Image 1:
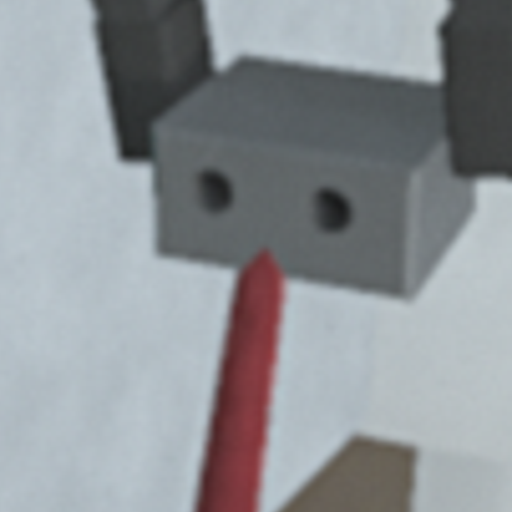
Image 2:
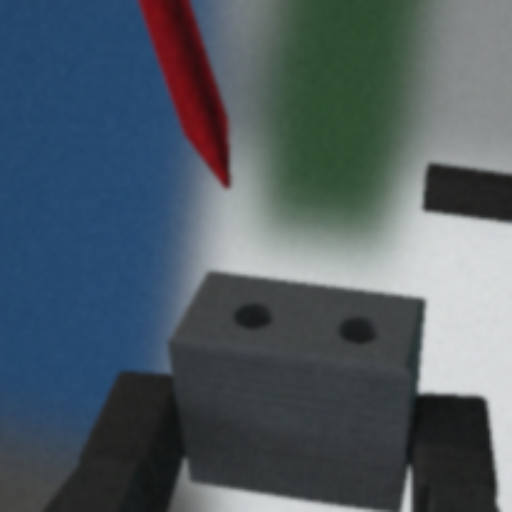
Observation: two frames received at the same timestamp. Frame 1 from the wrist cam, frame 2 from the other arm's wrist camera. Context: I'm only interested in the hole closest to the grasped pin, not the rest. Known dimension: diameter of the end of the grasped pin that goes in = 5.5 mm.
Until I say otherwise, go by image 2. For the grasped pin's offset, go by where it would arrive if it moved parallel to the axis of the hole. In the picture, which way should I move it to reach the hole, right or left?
right
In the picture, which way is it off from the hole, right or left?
left
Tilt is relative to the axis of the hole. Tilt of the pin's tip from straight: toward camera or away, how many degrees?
Toward, 7°
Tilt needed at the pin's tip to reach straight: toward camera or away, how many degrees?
Away, 7°
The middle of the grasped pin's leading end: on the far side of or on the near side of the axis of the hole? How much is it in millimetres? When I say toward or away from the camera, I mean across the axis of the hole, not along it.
4.5 mm to the near side
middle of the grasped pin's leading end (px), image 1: (265, 250)
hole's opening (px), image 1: (329, 211)
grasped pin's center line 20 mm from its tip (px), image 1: (250, 345)
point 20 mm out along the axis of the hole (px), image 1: (266, 282)
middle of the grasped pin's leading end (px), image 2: (228, 188)
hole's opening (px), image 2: (254, 316)
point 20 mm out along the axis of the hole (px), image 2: (247, 188)
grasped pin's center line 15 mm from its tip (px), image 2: (187, 71)
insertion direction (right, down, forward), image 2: [-0.10, 0.81, 0.58]
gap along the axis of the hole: 22.6 mm
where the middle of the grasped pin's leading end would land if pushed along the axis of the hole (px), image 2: (237, 337)
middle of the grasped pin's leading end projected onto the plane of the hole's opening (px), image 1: (337, 172)
